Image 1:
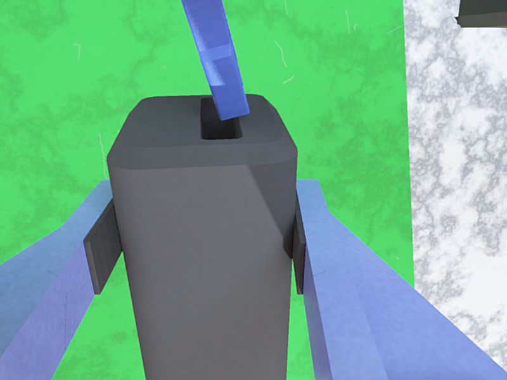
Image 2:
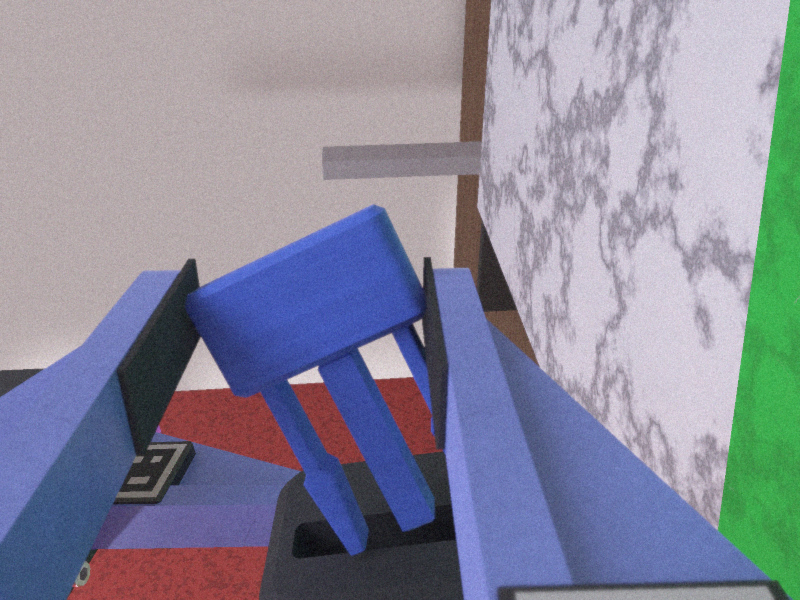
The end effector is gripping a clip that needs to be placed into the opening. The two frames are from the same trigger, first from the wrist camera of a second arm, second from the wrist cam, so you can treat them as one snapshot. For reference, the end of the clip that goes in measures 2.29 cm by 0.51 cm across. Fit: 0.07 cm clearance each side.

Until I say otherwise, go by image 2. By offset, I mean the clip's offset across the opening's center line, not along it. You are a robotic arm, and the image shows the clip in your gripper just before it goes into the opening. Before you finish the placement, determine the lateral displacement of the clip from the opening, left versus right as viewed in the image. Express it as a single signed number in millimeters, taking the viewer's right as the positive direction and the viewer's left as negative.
+6.0 mm

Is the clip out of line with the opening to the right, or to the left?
right

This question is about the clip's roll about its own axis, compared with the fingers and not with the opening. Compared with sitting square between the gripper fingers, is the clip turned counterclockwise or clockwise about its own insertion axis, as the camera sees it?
Clockwise

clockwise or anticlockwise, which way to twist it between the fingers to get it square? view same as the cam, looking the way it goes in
anticlockwise

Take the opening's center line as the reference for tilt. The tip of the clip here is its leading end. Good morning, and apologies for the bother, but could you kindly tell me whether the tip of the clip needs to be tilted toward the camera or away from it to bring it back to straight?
Away

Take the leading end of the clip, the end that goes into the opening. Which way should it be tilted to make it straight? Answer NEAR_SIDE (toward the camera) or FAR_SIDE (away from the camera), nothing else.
FAR_SIDE

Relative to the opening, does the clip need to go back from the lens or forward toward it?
Back from the lens, 2.9 mm.

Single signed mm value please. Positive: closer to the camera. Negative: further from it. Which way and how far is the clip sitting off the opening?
2.9

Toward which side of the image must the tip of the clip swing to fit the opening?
Left

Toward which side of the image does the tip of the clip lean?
Right

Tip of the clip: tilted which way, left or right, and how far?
16° to the right
